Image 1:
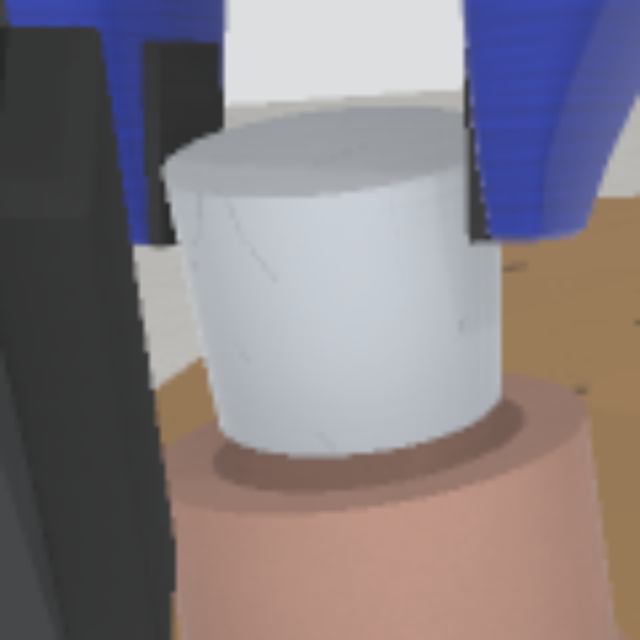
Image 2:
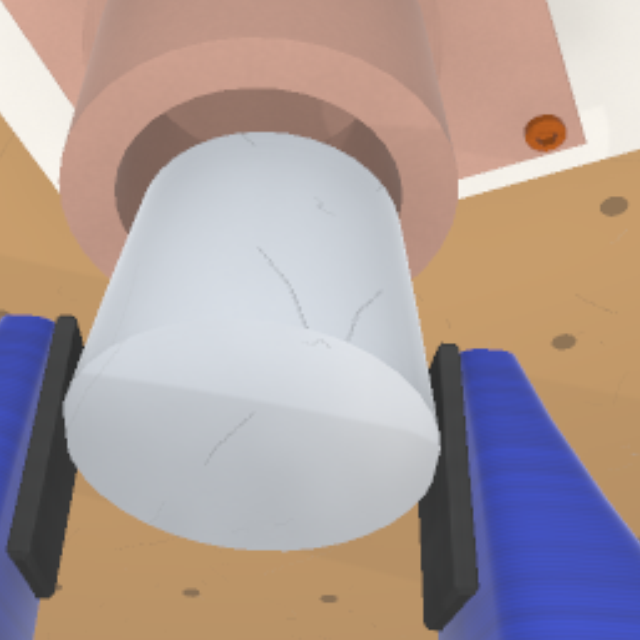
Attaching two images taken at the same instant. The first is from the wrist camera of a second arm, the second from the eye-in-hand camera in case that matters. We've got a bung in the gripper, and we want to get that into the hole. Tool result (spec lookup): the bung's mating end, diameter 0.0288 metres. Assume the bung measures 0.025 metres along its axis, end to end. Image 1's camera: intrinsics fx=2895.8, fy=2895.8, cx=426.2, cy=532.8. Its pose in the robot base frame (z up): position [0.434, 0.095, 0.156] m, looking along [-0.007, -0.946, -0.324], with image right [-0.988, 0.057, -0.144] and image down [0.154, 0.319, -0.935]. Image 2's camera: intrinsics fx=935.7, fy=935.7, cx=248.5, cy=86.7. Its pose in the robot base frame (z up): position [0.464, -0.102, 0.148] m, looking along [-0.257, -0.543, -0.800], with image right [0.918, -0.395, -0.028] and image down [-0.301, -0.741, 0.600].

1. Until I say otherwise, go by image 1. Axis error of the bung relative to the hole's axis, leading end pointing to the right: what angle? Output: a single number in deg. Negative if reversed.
-2.1

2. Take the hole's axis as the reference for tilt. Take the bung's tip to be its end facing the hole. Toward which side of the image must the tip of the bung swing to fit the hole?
Right

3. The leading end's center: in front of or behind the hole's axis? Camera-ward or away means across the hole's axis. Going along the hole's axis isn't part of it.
Behind

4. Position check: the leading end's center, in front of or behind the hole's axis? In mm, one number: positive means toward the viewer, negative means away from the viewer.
-2

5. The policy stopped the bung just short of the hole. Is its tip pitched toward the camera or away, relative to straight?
Its tip is pitched away from the camera.

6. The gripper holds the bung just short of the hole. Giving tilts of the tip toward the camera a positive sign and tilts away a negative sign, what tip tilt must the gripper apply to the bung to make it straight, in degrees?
+3.3°

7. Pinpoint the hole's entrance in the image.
(368, 438)

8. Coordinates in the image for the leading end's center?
(360, 403)

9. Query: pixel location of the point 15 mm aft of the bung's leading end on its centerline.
(341, 250)

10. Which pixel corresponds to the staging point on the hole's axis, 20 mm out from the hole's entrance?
(335, 230)

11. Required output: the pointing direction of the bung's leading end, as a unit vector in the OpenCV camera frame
[0.10, 0.92, 0.38]

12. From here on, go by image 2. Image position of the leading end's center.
(268, 235)

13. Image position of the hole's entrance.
(257, 202)

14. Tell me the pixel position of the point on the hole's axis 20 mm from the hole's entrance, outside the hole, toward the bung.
(253, 364)

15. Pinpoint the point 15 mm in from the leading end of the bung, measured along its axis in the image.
(257, 353)

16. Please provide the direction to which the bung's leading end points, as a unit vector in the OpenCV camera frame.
[0.08, -0.57, 0.82]

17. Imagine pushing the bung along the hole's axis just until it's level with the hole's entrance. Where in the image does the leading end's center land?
(269, 216)

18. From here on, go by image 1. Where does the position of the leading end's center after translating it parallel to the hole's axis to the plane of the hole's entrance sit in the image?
(364, 431)
